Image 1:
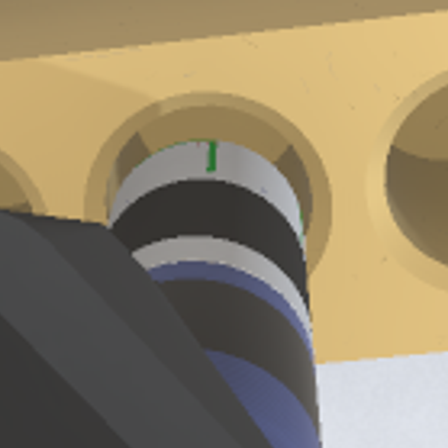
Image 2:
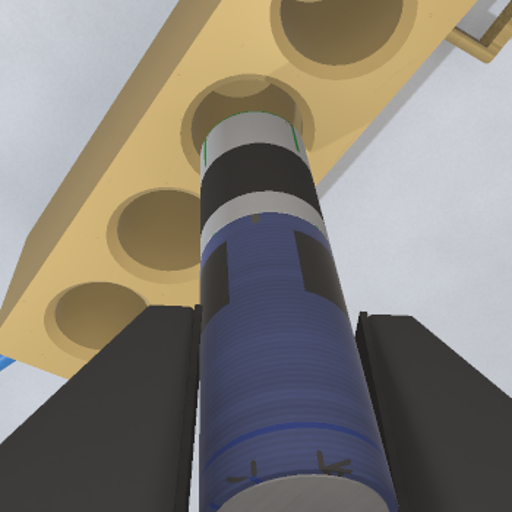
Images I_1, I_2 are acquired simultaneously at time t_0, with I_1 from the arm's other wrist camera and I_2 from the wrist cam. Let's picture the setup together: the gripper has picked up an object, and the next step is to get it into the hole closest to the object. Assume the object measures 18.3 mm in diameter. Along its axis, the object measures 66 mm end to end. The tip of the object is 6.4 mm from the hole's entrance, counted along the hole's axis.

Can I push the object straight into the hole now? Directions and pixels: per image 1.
Yes. It's lined up and straight, so guide it straight in.
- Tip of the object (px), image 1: (206, 230)
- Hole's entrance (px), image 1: (207, 212)
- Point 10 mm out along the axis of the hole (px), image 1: (204, 250)
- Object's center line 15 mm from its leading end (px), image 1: (200, 295)
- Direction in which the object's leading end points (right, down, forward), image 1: [0.03, -0.39, 0.92]
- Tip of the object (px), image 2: (252, 156)
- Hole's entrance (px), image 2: (247, 135)
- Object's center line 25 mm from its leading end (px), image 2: (264, 247)
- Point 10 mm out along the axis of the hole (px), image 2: (251, 164)
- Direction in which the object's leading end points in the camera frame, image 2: [-0.06, -0.53, 0.85]
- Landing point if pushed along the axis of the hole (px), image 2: (250, 137)
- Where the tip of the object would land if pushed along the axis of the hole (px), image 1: (208, 205)
